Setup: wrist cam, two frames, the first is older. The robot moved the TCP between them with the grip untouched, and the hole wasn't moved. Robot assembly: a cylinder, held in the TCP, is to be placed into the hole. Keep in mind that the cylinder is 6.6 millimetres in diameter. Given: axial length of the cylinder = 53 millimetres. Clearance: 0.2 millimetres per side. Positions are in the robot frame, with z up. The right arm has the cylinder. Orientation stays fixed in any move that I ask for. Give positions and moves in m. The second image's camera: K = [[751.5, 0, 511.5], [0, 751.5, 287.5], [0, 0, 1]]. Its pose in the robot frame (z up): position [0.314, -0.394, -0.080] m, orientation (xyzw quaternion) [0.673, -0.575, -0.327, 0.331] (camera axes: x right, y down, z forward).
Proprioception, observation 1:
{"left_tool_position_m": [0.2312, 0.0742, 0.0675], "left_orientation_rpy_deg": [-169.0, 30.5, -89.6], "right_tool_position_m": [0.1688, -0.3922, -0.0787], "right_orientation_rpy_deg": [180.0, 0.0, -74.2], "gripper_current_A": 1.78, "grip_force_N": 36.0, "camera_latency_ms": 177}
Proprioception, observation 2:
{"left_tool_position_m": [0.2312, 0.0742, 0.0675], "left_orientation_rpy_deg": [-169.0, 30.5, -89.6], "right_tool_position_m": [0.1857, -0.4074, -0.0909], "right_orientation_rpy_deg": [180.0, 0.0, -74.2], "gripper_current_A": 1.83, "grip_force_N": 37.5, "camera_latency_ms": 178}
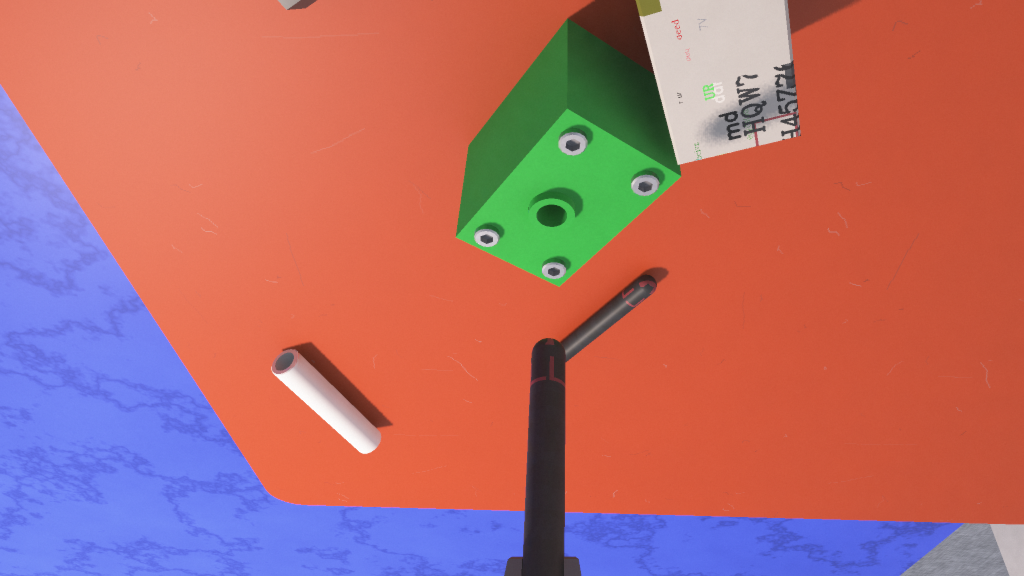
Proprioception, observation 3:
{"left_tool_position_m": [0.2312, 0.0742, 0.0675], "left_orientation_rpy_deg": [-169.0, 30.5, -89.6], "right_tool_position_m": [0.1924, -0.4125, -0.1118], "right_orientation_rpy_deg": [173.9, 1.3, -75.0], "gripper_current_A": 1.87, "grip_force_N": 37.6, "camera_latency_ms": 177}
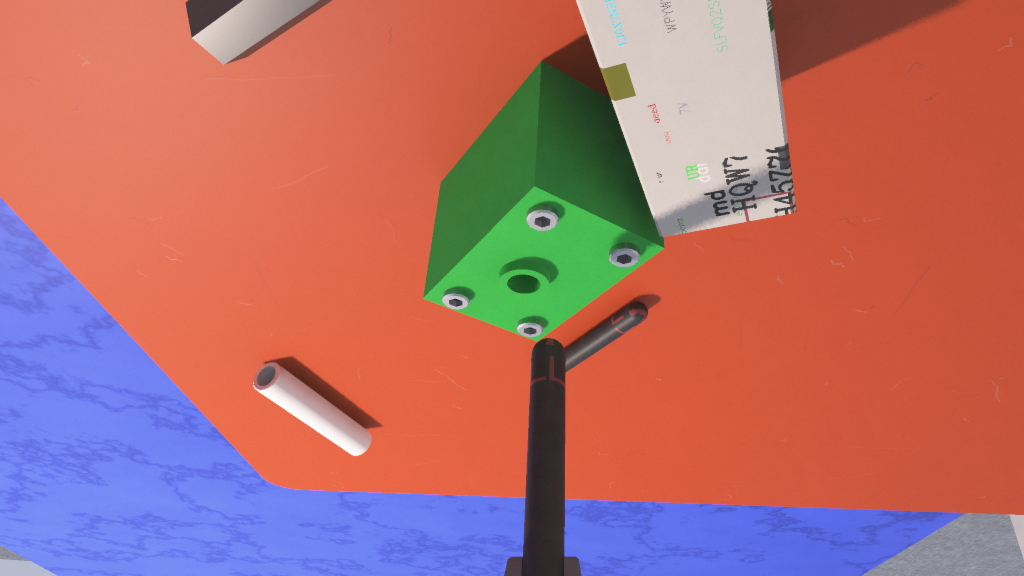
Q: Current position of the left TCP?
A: [0.2312, 0.0742, 0.0675]
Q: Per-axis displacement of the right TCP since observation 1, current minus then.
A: [0.0236, -0.0203, -0.0331]
